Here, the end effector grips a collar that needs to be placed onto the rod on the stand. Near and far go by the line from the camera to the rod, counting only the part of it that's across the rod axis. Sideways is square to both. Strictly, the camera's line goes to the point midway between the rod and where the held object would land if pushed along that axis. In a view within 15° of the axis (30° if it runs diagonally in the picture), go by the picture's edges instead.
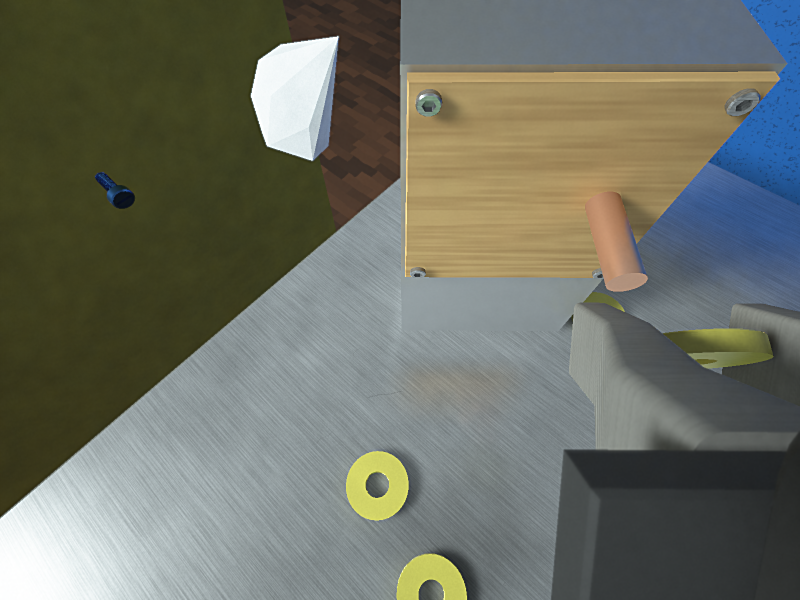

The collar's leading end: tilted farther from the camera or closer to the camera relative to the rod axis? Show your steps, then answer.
Leading end at (681, 342)
10 mm back along its center line: (690, 386)
If it were straight, that would be at (696, 384)
The difference has a component of 1.6 px farther from the camera
At about 1.06 px/mm, that's 1.6 / 1.06 = 1.5 mm
Its rear end leans asin(1.5 / 10) = 9° that way, so its leading end points closer to the camera
Answer: Closer

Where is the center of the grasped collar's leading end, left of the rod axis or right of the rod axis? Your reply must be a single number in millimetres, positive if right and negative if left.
7.8

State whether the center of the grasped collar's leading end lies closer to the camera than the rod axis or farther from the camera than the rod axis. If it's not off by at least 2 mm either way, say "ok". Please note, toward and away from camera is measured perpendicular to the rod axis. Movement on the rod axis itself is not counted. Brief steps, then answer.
Leading end at (681, 342), rod at (626, 282)
Gap along the axis ≈ 25.1 mm
Pushed straight on, it lands at (651, 253)
Its miss has a component of 21.8 px closer to the camera
Scale that way ≈ 1.65 px/mm
Offset = 21.8 / 1.65 = 13.2 mm
Answer: Closer
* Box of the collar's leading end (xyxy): [610, 328, 767, 353]
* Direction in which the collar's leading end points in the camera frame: [0.01, -0.95, 0.31]
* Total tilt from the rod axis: 11 deg
